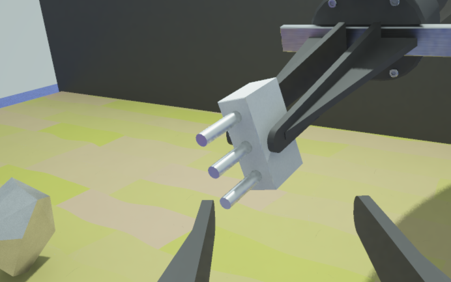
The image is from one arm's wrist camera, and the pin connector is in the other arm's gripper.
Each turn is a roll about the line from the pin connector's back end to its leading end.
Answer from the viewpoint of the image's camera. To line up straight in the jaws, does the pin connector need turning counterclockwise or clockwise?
Clockwise
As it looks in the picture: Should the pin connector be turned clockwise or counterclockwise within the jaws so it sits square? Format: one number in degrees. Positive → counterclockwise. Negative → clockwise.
-14
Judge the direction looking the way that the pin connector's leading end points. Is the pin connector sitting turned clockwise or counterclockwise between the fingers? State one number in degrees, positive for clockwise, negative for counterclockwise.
14
